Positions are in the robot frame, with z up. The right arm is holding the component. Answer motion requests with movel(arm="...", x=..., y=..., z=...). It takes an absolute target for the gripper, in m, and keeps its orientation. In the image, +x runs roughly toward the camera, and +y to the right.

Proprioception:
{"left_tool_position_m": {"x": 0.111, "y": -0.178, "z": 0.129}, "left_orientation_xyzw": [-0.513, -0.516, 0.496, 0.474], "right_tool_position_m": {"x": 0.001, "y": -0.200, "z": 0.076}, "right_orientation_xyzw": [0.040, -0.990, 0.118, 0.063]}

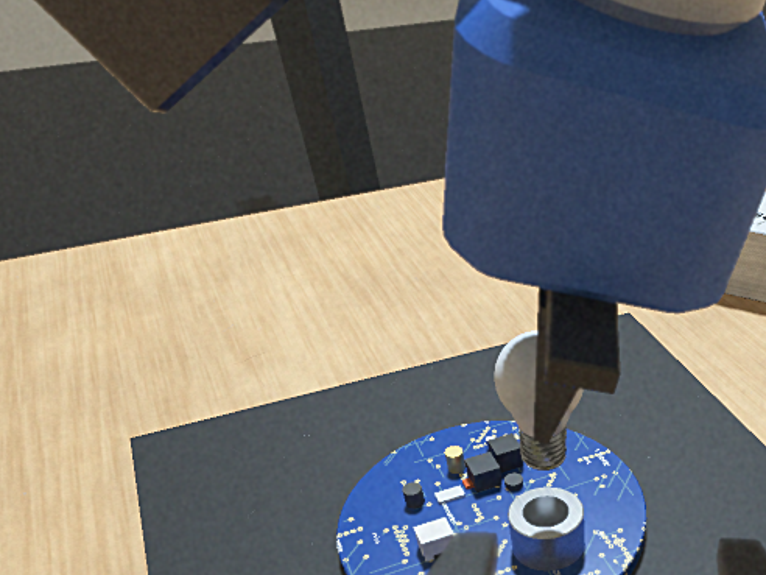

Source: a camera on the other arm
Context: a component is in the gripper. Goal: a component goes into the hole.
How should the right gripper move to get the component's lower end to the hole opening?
movel(arm="right", x=0.000, y=-0.201, z=0.052)
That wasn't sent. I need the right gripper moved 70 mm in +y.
movel(arm="right", x=0.001, y=-0.130, z=0.076)
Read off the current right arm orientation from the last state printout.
[0.040, -0.990, 0.118, 0.063]
